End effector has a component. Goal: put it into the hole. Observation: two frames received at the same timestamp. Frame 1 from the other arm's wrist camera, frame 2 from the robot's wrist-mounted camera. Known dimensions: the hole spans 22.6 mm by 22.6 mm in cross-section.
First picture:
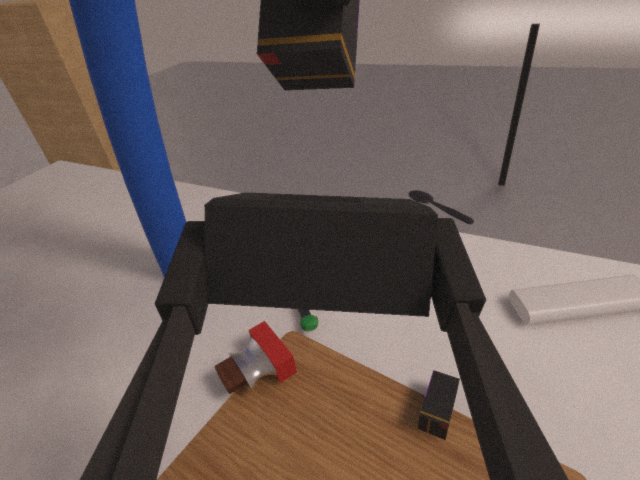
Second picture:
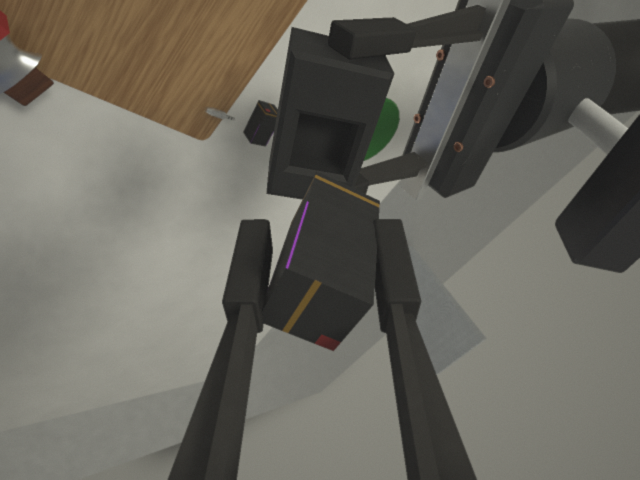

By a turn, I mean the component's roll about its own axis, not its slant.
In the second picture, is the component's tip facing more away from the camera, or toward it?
Away

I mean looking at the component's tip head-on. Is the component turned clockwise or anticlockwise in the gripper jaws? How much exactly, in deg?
24 degrees anticlockwise

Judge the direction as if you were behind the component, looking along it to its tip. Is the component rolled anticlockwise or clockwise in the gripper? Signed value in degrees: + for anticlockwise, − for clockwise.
-24
